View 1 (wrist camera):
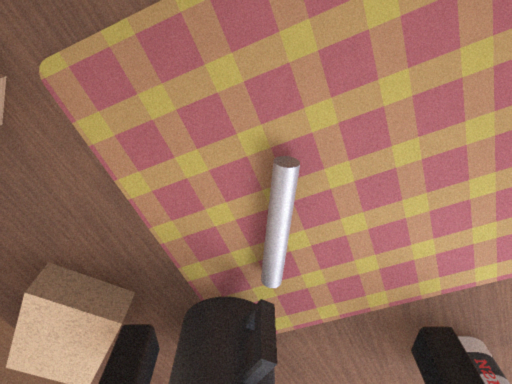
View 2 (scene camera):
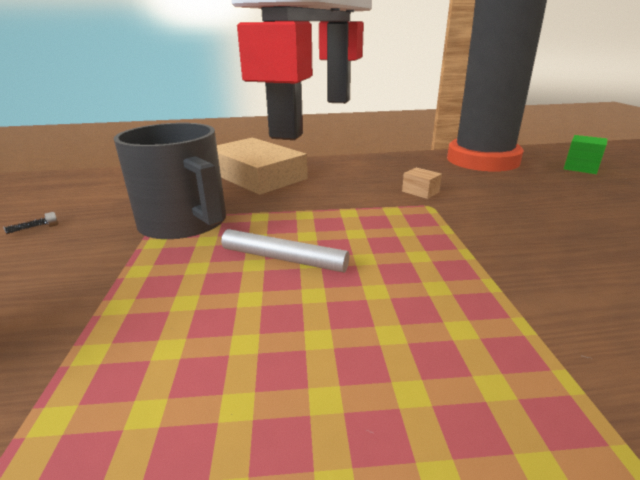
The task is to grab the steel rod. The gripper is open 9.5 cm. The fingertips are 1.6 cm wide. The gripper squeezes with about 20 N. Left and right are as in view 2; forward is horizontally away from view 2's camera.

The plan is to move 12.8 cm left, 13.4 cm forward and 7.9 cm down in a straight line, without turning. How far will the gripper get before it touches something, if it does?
About 10.7 cm
